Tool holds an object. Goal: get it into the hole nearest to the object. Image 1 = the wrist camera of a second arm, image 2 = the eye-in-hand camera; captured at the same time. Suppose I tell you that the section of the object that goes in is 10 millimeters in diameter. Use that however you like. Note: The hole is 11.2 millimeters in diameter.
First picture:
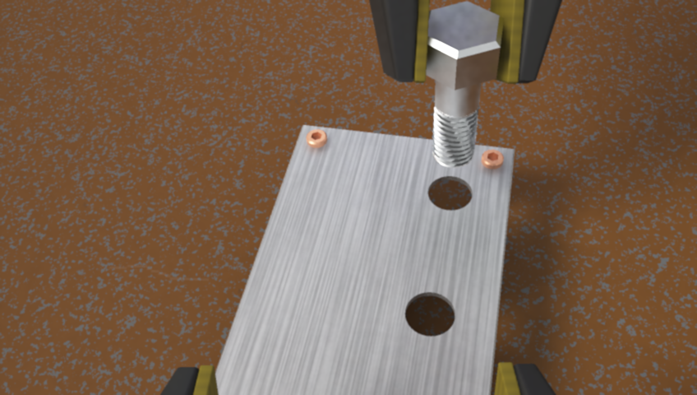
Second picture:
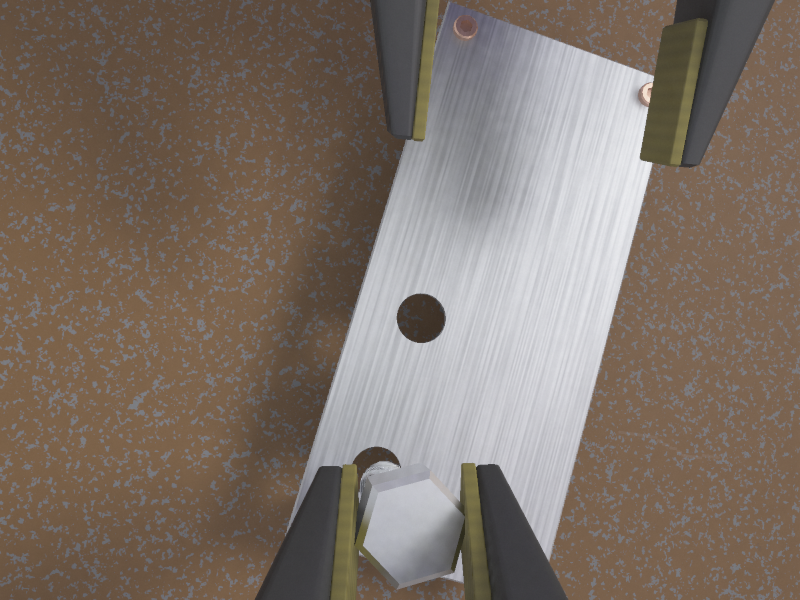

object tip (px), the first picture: (453,153)
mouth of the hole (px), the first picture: (450,192)
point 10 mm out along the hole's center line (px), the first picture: (452,166)
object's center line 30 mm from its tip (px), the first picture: (460,55)
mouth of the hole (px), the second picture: (376,472)
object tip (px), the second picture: (383,485)
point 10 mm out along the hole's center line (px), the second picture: (381,480)
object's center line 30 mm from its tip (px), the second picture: (406,519)
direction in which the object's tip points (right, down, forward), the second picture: [-0.14, 0.08, 0.99]
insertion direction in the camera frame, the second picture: [-0.14, 0.08, 0.99]
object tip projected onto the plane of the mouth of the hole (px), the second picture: (375,473)
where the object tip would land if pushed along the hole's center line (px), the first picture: (449,192)
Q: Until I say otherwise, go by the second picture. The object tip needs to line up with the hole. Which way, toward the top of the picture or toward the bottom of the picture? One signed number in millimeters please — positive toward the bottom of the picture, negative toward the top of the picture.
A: 0
